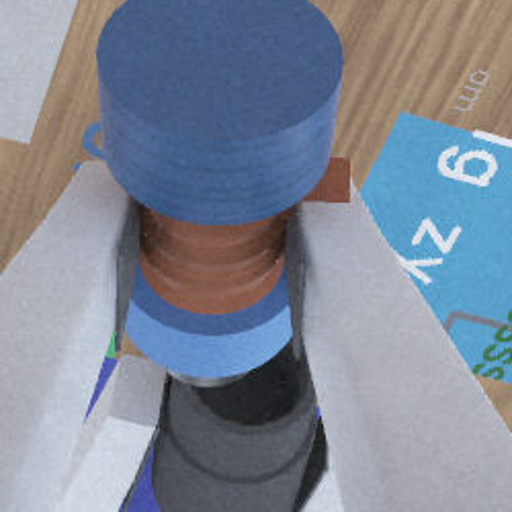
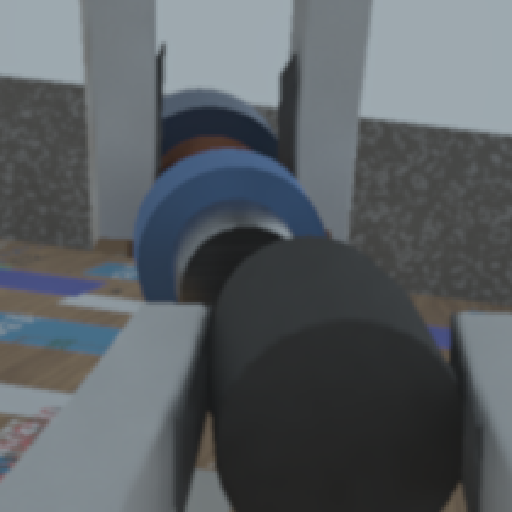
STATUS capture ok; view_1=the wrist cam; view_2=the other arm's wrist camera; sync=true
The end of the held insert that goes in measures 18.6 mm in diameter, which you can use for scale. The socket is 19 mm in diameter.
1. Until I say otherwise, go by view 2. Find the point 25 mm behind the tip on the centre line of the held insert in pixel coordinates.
(222, 231)
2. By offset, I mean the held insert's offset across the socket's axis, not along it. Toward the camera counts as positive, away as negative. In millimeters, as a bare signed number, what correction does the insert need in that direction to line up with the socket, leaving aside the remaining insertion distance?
-3.7
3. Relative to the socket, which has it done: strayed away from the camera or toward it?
toward
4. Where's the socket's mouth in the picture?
(306, 324)
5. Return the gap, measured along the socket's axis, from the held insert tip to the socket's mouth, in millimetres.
10.0
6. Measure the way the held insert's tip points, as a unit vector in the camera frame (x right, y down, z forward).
[0.18, 0.17, -0.97]
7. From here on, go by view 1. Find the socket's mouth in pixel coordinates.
(247, 369)
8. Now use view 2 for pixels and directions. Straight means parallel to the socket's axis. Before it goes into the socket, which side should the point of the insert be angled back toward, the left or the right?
It should be angled back toward the left.
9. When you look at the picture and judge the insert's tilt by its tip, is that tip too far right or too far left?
The tip is too far right.
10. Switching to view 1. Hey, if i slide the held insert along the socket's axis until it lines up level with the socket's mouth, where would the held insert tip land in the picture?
(201, 372)
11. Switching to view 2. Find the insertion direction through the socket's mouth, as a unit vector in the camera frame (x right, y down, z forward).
[0.10, 0.15, -0.98]
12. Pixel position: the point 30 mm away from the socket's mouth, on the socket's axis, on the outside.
(284, 255)
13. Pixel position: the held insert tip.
(244, 286)
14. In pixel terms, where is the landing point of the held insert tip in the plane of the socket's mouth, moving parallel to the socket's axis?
(249, 311)
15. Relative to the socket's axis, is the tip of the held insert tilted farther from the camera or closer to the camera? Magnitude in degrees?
2° farther
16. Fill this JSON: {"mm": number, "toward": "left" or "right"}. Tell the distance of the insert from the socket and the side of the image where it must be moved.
{"mm": 6.8, "toward": "right"}
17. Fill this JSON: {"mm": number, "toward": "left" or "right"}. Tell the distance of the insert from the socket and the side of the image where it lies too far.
{"mm": 6.8, "toward": "left"}
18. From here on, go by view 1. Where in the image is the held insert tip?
(207, 336)
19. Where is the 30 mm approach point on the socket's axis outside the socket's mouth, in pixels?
(272, 256)
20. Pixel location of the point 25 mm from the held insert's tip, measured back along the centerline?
(212, 237)
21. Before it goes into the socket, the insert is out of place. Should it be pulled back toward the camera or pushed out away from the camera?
Pushed out
